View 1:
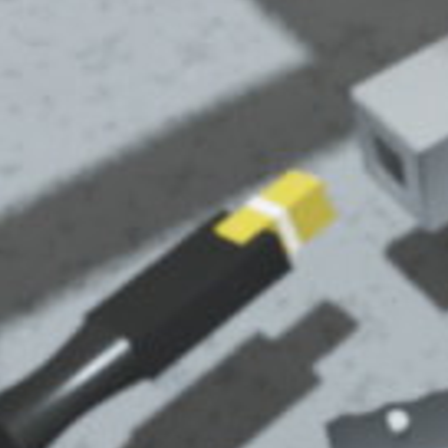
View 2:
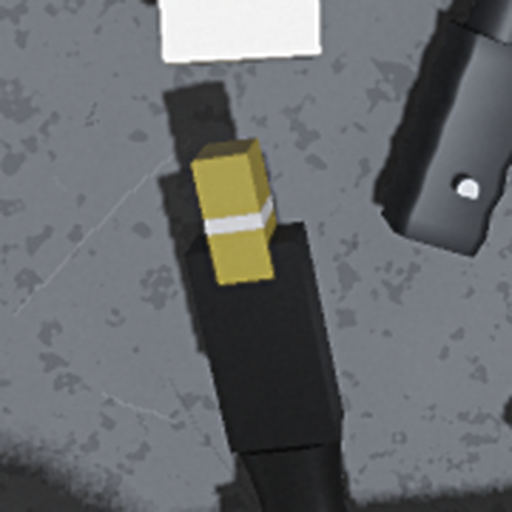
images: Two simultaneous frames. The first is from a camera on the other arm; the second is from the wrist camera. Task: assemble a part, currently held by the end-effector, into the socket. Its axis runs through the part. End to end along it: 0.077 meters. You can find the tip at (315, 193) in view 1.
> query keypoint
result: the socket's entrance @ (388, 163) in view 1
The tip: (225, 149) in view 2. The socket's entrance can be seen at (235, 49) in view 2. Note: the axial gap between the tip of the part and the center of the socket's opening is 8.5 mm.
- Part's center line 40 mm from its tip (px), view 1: (17, 425)
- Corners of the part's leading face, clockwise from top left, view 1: (293, 169), (321, 180), (337, 217), (309, 206)
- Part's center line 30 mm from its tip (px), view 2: (293, 458)
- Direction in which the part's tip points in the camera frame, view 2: [-0.18, -0.95, -0.26]
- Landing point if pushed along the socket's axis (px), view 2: (220, 50)
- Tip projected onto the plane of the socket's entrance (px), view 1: (381, 156)

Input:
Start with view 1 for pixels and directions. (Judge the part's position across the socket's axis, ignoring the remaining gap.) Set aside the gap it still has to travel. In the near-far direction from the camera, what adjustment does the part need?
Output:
Move it nearer the camera.

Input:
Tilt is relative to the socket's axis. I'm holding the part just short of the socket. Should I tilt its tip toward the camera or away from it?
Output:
Toward the camera.

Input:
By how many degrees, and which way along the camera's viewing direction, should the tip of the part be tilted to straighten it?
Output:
6° toward the camera

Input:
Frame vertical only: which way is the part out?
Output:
Toward the top

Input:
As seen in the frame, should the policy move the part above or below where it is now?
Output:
Below

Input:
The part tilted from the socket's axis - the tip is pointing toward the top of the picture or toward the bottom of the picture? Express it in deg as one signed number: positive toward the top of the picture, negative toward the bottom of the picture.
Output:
8

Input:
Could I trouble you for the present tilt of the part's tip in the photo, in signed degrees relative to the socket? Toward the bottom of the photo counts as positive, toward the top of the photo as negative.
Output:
-8°

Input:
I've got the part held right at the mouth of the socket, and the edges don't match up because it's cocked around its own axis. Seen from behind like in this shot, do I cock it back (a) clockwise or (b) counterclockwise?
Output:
a

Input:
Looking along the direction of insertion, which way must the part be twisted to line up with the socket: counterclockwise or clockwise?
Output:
clockwise

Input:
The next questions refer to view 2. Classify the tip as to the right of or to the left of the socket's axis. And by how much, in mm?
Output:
Left, 1.3 mm

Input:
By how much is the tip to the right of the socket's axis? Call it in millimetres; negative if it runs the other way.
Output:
-1.3
